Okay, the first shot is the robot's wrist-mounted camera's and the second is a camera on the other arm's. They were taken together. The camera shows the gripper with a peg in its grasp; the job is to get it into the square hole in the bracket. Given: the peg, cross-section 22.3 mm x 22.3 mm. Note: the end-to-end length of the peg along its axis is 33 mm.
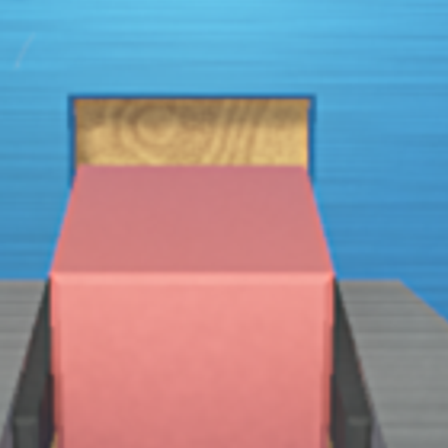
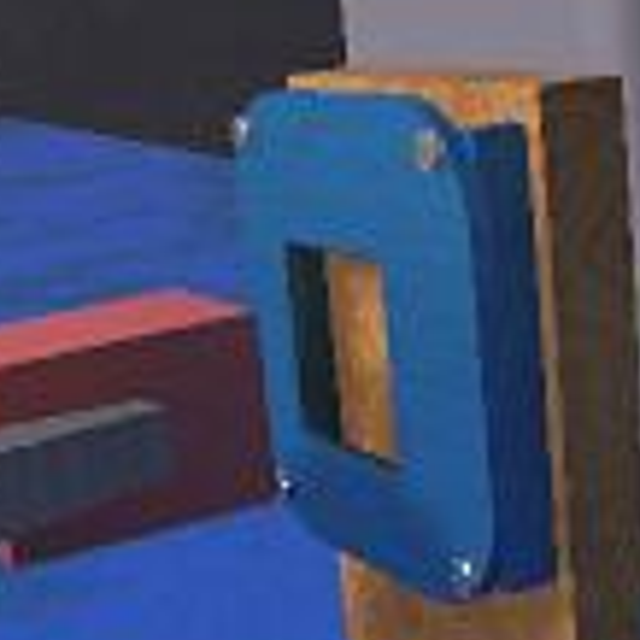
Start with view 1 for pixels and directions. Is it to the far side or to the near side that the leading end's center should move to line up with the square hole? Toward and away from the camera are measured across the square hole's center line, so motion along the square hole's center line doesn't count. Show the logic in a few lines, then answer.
View 1: leading end at (192, 268), square hole at (191, 213)
View 2: leading end at (229, 390), square hole at (335, 355)
Let g be the gap along the axis, d the offset away from view 1's camera, and s the offset to the right in view 1
s ≈ 0.0 mm
In view 1 it looks 5.6 mm out along the axis: 0.3 g + 0.95 d = 5.6
In view 2 it looks 13.1 mm out along the axis: 0.9 g + 0.11 d - 0.42 s = 13.1
Solving: g = 14.4 mm, d = 1.4 mm
Final answer: near side
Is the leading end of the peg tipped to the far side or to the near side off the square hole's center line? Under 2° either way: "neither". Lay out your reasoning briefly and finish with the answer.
If it were straight, the peg would be seen about 20° from end-on
It's seen about 19° from end-on
Its back end leans 20 - 19 = 1° to the near side, so its leading end points to the far side
Final answer: neither
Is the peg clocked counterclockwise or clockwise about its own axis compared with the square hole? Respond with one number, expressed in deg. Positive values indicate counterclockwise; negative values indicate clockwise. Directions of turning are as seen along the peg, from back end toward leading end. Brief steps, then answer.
Across its leading end, its midline runs from (89, 268) to (294, 268)
Matched to the square hole, that would run from (89, 268) to (294, 268)
So it's rolled about 0°
Final answer: 0
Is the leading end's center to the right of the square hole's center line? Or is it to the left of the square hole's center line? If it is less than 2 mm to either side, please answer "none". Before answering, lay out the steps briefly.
Leading end at (192, 268), square hole at (191, 213)
Gap along the axis ≈ 14.4 mm
Pushed straight in, it lands at (192, 225)
Its miss has a component of 0.1 px right
Scale that way ≈ 9.04 px/mm
Offset = 0.1 / 9.04 = 0.0 mm
Final answer: none
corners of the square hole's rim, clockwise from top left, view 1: (73, 100), (310, 100), (304, 320), (79, 320)
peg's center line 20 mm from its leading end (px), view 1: (192, 343)
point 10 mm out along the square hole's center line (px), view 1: (191, 242)
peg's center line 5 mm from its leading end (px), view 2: (191, 398)
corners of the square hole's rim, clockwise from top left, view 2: (278, 243), (376, 264), (396, 476), (299, 435)
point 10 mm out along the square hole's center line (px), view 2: (261, 371)
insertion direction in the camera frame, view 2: [0.87, -0.26, 0.42]
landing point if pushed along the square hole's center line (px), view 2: (336, 366)
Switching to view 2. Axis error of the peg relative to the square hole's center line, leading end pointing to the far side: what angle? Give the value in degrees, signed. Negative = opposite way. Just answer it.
0
